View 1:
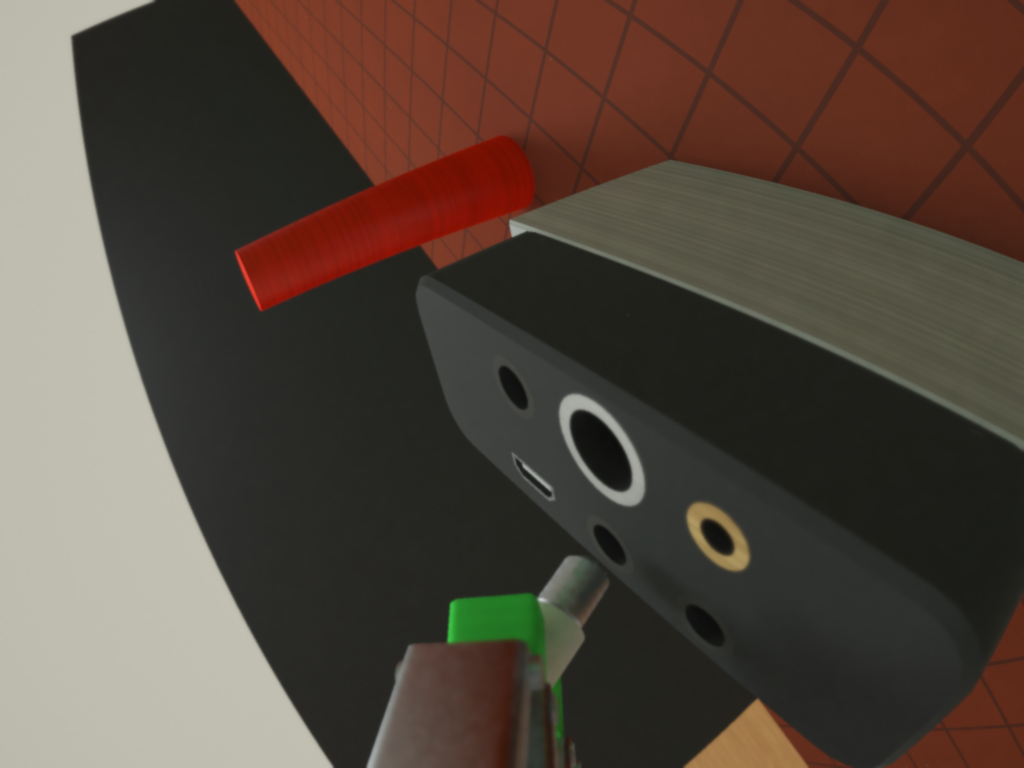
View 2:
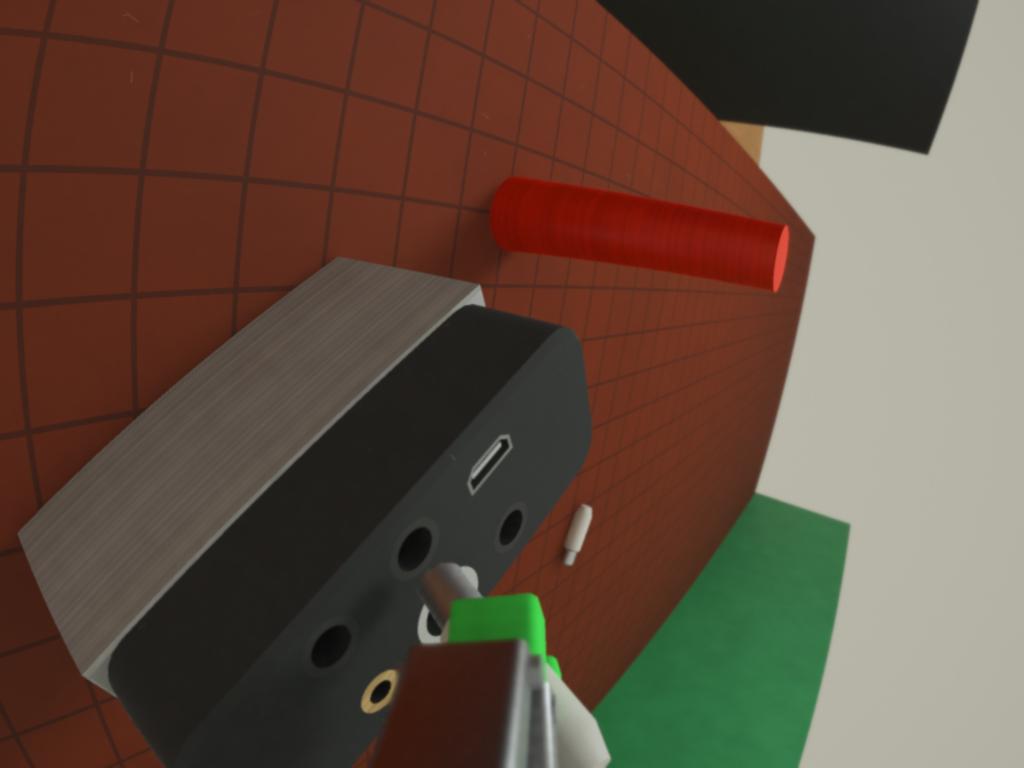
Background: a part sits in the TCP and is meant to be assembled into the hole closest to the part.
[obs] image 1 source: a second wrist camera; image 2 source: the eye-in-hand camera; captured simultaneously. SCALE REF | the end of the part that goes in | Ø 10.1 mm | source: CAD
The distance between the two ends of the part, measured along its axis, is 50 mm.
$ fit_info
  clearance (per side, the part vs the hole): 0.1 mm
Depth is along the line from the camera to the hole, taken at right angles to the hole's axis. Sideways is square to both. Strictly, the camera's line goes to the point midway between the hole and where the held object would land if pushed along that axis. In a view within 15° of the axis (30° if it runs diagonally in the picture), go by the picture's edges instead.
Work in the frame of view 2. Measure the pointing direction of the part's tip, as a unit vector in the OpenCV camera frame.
[-0.55, -0.47, 0.69]

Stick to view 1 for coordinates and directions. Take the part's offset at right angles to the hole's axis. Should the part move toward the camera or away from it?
away

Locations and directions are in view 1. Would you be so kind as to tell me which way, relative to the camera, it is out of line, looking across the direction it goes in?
Toward the camera

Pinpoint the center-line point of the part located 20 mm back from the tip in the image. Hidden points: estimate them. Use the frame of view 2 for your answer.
(488, 648)

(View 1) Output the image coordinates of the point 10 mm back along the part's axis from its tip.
(564, 605)

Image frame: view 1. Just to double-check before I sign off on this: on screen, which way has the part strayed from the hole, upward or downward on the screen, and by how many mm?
Downward, 1 mm

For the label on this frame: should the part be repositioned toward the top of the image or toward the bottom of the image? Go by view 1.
Top

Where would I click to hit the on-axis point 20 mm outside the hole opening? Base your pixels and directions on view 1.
(531, 600)

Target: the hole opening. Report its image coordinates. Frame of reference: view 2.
(415, 549)

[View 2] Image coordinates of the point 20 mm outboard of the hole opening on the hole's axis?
(491, 592)

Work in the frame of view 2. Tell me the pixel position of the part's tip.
(435, 576)

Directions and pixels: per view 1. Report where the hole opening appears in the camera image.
(609, 545)

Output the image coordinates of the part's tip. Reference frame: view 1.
(590, 567)

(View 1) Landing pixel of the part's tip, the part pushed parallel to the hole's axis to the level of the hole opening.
(617, 547)

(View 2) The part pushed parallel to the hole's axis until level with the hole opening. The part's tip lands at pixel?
(410, 561)

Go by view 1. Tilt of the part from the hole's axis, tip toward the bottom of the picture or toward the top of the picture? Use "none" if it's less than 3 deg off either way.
up

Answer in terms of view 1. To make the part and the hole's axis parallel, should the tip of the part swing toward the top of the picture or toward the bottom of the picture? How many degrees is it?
18 deg down

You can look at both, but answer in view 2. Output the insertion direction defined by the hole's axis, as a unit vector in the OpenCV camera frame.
[-0.81, -0.26, 0.52]

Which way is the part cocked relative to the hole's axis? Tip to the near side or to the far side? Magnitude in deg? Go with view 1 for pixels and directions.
12 deg to the far side
